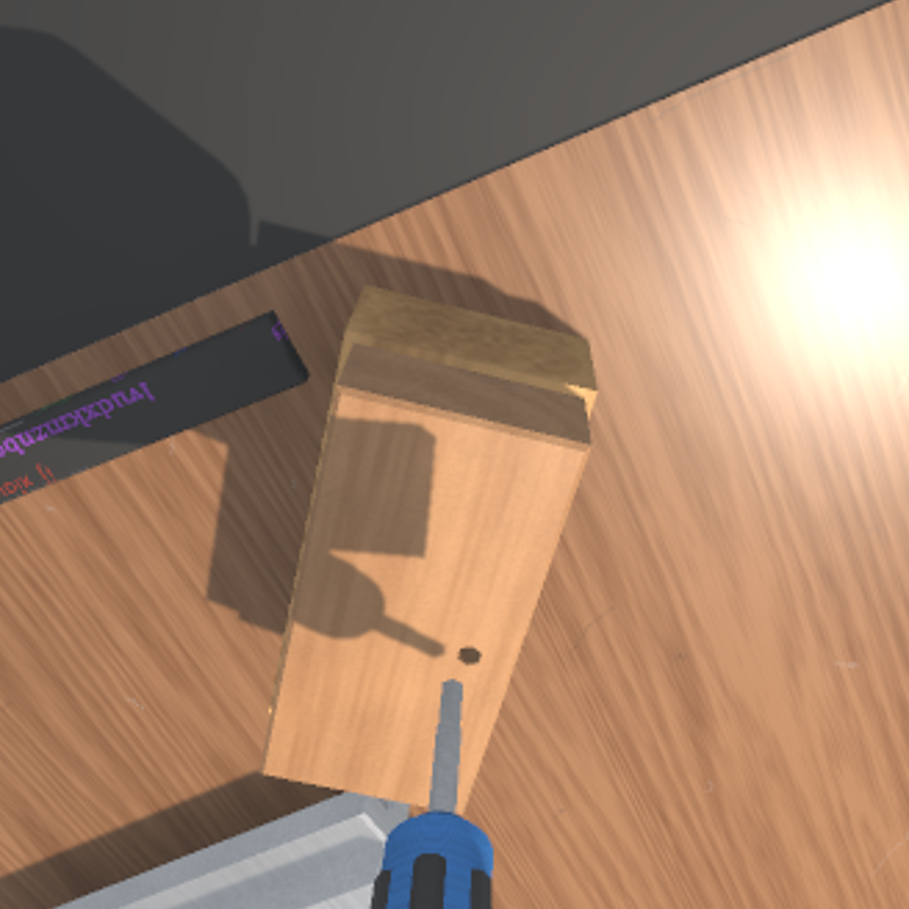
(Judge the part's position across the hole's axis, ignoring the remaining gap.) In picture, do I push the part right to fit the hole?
Yes

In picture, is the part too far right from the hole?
No

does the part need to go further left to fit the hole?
no
